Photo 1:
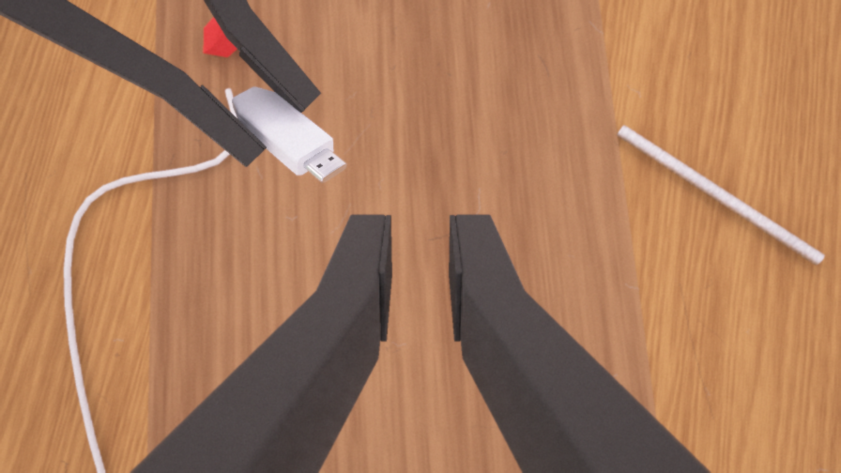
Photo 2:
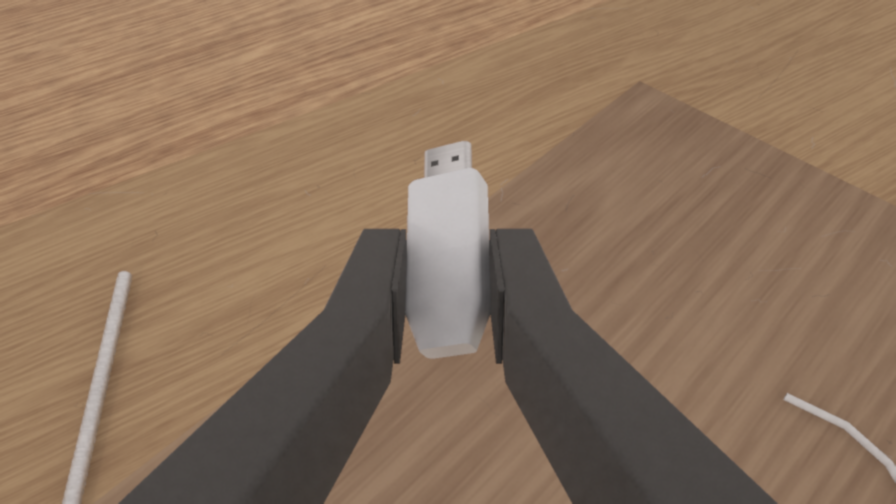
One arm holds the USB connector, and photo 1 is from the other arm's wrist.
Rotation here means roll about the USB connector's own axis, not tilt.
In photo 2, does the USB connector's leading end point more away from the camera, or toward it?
away
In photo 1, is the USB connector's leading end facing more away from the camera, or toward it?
toward
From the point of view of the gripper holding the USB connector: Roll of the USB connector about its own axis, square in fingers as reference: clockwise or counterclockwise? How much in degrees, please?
counterclockwise, 22°
